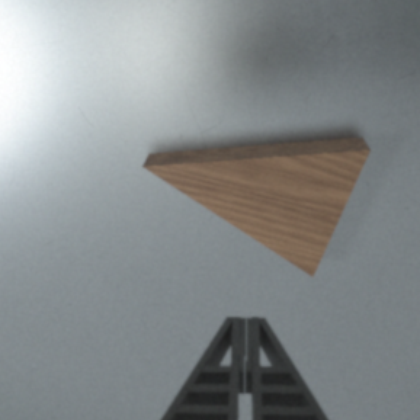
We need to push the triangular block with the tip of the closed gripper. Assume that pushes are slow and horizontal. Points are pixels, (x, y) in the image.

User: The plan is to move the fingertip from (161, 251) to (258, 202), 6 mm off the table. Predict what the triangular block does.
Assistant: It slides along with almost no turn.
